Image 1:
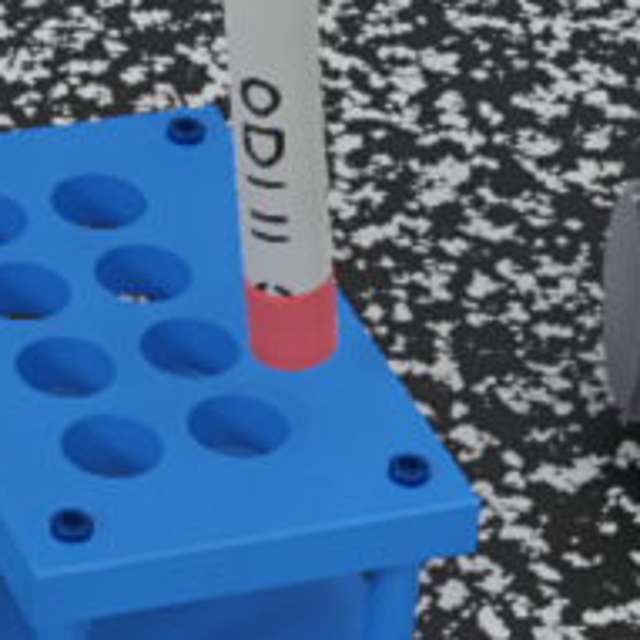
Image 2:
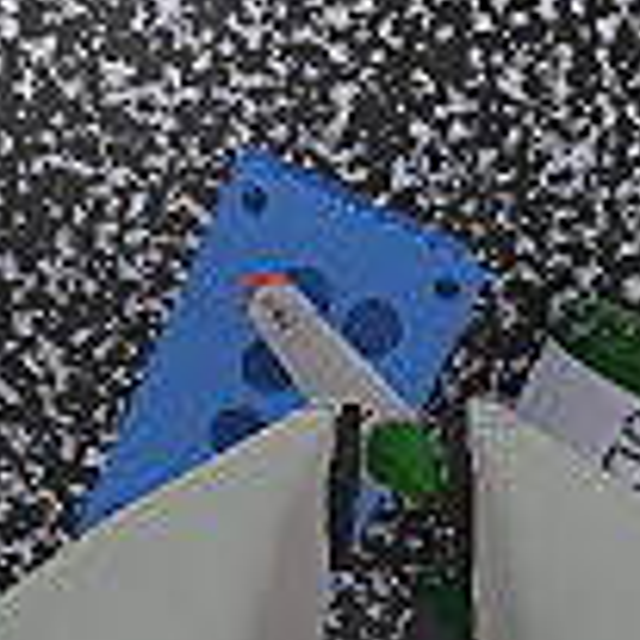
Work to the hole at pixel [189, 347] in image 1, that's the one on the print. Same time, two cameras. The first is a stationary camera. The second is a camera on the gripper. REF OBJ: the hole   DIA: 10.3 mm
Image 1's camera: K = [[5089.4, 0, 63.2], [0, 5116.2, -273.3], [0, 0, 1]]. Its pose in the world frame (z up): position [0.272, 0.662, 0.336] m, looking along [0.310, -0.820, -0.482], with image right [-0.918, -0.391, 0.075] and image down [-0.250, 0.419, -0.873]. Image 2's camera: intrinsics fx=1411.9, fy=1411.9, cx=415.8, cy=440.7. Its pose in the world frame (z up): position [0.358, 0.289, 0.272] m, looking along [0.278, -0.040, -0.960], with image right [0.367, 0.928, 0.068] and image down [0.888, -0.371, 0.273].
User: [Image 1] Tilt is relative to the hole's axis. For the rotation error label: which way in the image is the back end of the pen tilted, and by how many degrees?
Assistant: Left, 7.9°

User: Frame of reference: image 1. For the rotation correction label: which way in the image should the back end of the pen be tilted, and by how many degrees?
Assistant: Right, 7.9°

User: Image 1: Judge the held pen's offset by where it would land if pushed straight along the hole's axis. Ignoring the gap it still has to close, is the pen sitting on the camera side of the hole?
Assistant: Yes

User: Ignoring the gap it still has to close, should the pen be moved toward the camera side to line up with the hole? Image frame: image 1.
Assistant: No

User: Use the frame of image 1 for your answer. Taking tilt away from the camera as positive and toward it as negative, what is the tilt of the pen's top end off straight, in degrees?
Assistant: -7.8°

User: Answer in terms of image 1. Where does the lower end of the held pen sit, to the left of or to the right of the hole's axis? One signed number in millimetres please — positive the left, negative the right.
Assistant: -10.3

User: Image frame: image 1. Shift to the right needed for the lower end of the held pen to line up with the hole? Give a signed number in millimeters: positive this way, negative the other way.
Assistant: -10.3

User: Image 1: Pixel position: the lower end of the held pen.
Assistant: (293, 348)

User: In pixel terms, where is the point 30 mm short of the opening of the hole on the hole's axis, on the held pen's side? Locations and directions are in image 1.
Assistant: (216, 98)

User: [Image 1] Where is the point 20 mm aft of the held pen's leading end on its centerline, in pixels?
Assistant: (283, 194)

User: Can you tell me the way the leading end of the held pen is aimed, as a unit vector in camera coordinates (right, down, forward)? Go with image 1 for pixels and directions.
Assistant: [0.08, 0.81, 0.58]

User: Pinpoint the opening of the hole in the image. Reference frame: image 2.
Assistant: (269, 366)

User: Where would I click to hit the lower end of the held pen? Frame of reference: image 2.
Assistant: (266, 296)

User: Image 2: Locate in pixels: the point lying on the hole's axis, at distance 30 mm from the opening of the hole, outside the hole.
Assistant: (263, 410)

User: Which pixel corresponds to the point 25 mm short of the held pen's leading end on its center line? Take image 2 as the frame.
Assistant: (293, 329)

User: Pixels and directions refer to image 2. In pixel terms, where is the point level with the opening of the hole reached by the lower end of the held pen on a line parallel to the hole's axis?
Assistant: (267, 288)

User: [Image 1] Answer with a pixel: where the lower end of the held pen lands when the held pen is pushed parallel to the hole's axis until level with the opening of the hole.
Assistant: (286, 410)
